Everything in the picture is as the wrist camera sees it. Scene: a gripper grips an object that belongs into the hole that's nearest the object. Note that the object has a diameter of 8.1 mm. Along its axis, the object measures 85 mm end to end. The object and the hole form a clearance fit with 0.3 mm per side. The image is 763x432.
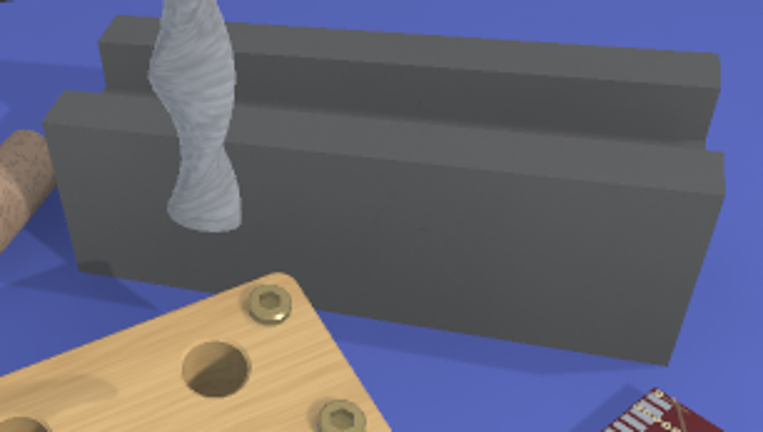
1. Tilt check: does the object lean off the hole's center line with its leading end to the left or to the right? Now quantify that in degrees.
Right, 2 degrees

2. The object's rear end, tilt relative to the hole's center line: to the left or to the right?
Left

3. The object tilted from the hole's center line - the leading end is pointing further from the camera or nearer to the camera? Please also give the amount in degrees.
Further, 3 degrees

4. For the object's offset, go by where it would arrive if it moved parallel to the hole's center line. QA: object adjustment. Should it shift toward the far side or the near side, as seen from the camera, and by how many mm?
Near side, 2.5 mm
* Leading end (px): (205, 217)
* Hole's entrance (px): (214, 366)
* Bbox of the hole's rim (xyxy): [181, 339, 247, 395]
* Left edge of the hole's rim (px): (181, 367)
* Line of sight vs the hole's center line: 32 degrees
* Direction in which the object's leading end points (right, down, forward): [0.11, 0.55, 0.83]
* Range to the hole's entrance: 13.3 cm

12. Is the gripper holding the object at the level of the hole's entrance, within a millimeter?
No
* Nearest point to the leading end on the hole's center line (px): (209, 235)
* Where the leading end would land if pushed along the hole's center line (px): (210, 350)
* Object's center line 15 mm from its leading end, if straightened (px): (201, 120)
